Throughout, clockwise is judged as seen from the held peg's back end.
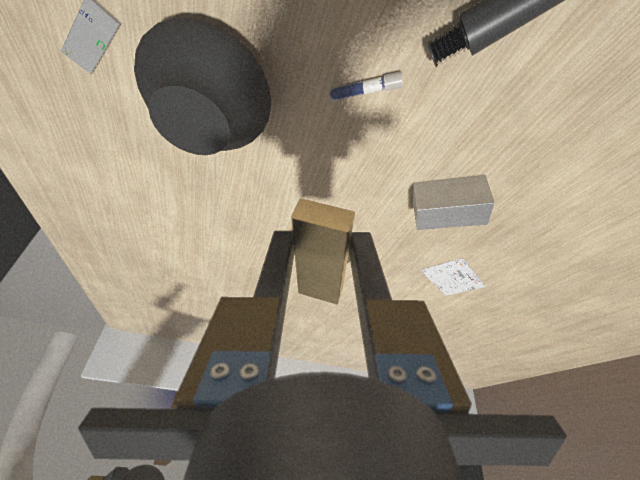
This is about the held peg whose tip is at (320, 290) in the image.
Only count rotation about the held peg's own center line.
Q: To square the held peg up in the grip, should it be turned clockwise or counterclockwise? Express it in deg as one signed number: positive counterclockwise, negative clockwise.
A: 17
